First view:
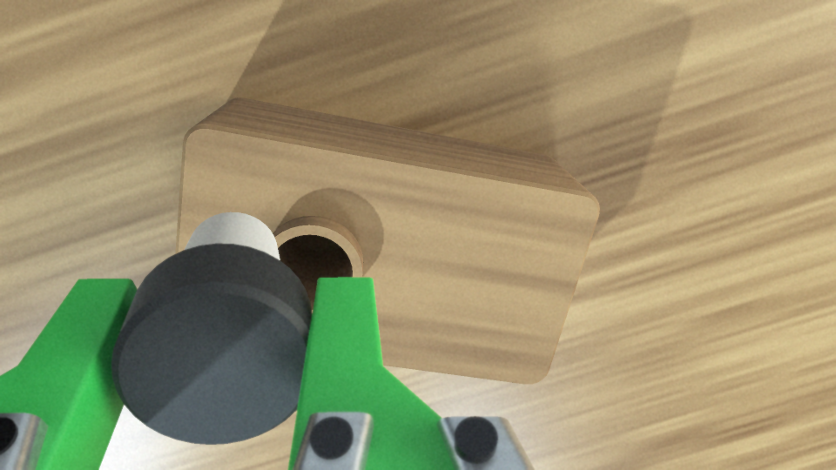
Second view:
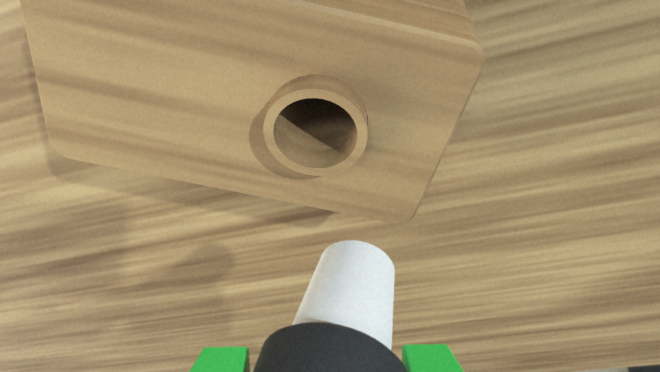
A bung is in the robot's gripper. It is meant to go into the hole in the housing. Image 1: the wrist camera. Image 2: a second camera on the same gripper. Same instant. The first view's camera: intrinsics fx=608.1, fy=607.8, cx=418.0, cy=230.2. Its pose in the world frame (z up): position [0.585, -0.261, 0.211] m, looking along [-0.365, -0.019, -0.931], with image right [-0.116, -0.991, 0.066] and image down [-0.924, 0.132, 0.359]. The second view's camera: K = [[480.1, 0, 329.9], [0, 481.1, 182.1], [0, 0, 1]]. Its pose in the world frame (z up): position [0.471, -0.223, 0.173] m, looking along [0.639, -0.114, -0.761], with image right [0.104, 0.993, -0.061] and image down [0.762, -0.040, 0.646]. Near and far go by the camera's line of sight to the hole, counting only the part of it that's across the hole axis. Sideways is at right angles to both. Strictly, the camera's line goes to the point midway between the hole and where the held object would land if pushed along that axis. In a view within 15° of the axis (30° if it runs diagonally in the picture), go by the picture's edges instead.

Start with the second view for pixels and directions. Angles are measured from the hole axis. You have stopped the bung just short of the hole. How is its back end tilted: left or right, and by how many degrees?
Left, 9°
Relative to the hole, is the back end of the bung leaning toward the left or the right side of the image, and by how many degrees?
Toward the left side, 9 degrees
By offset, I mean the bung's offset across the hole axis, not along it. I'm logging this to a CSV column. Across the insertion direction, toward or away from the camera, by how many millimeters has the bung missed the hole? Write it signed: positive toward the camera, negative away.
-15
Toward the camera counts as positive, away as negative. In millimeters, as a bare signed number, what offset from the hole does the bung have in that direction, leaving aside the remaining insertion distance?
-15
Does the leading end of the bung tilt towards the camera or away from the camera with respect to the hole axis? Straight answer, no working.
away
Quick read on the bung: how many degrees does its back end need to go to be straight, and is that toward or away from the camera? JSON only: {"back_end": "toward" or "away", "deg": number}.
{"back_end": "away", "deg": 3}
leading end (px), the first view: (233,251)
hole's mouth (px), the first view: (311,273)
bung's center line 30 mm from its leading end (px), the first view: (220,348)
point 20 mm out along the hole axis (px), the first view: (300,317)
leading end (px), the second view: (356,268)
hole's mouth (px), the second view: (315,135)
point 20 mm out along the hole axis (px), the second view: (306,196)
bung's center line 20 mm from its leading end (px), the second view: (337,354)
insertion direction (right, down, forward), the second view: [0.06, -0.65, 0.76]
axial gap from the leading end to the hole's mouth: 2.4 cm
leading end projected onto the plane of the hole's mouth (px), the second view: (358,190)
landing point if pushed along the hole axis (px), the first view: (257,208)
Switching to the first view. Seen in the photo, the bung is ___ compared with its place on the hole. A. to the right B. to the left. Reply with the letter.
B
